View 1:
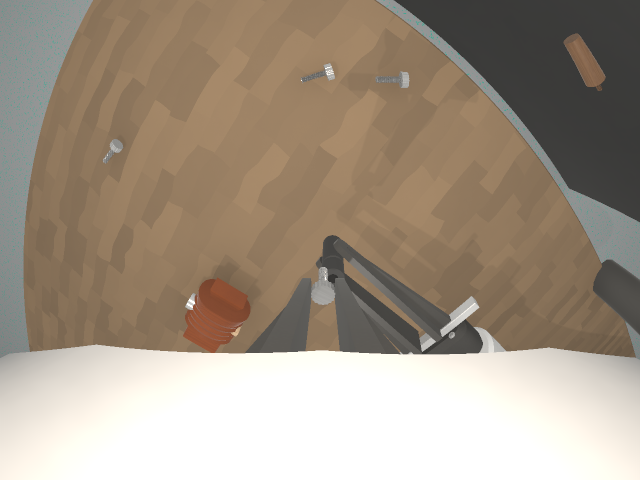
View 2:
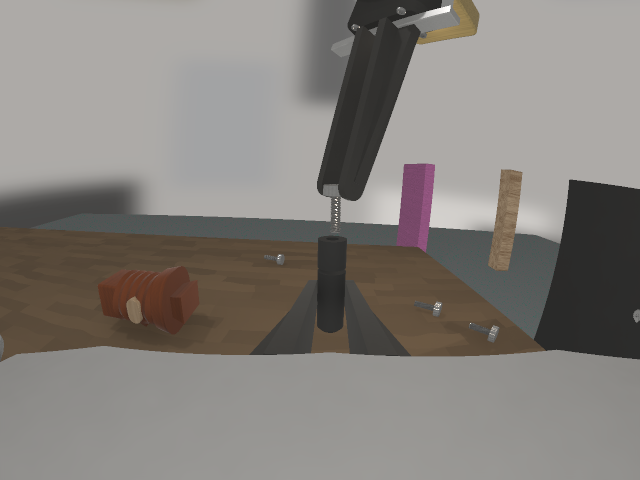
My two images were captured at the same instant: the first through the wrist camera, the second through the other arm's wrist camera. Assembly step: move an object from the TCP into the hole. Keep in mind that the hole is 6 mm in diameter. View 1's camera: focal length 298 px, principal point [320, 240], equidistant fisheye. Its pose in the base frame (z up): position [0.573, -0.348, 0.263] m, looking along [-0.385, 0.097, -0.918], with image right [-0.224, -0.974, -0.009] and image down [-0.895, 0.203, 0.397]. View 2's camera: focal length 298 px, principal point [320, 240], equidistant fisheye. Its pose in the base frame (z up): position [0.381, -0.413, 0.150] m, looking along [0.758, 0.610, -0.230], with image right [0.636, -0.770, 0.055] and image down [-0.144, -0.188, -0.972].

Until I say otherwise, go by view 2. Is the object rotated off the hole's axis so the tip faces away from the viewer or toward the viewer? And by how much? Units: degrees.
2° away
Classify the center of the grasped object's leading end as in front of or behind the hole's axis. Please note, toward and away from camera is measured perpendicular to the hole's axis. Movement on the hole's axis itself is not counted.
behind
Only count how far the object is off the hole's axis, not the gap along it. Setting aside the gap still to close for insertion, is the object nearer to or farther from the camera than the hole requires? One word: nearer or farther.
farther
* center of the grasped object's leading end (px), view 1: [323, 270]
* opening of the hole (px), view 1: [332, 278]
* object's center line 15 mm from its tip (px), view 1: [323, 286]
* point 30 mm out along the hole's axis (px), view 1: [333, 312]
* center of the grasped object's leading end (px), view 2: [335, 231]
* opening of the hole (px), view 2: [332, 238]
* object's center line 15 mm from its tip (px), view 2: [335, 201]
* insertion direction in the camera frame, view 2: [-0.01, 0.97, 0.23]
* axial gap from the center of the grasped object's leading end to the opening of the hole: 1.6 mm
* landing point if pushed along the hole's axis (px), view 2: [335, 235]
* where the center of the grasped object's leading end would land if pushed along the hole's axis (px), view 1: [323, 268]
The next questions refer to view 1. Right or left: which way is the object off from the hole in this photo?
It's off to the left.
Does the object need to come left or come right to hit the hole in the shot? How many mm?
Right, 5.4 mm
